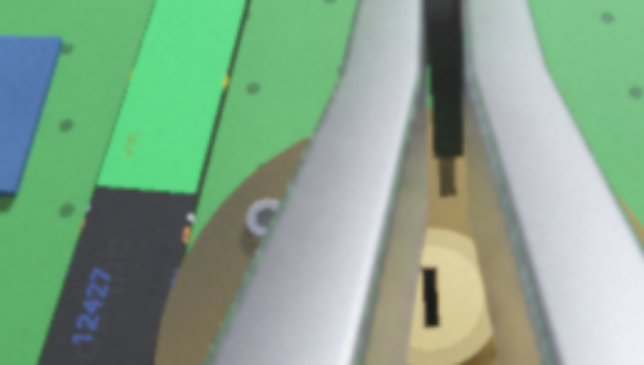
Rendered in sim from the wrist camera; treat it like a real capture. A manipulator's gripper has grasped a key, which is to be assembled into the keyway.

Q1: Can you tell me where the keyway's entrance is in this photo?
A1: x=430, y=296

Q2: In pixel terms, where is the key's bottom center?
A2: x=446, y=173

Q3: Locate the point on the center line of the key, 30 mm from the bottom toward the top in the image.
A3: x=443, y=50

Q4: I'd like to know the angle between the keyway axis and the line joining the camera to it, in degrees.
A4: 25°

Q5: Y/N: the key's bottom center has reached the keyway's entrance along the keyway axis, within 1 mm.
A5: no

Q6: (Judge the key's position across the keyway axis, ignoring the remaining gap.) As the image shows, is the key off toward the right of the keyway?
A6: Yes

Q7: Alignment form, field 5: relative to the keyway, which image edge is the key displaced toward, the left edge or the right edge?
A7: Right edge

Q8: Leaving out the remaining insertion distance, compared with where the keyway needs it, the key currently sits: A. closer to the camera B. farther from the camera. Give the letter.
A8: B

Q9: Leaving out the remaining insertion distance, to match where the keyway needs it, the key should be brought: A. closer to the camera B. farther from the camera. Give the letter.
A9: A

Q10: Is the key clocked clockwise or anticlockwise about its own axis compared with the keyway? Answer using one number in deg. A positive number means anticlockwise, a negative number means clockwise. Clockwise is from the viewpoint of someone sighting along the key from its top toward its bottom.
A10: -1

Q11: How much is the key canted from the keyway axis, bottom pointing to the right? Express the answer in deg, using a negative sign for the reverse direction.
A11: -1

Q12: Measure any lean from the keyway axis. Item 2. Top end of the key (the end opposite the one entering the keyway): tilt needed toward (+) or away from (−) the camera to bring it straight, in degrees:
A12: -6°

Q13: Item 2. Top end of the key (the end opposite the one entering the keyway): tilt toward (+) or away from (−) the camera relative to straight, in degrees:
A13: 6°
